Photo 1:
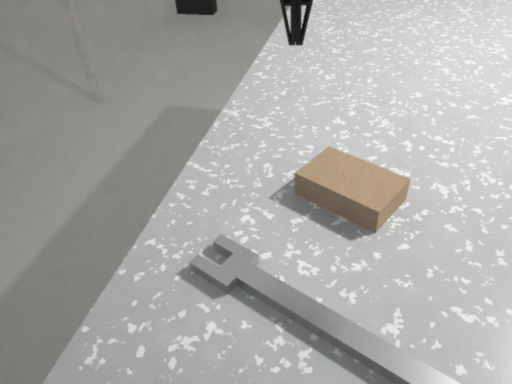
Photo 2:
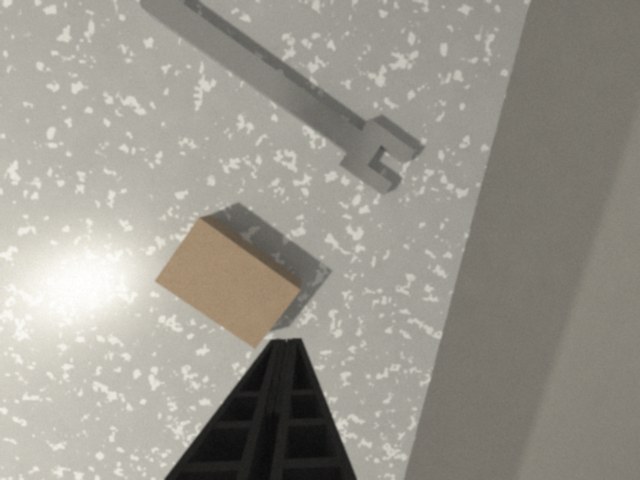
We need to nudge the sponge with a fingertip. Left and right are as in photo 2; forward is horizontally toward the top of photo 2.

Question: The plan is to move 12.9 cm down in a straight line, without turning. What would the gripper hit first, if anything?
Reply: Nothing
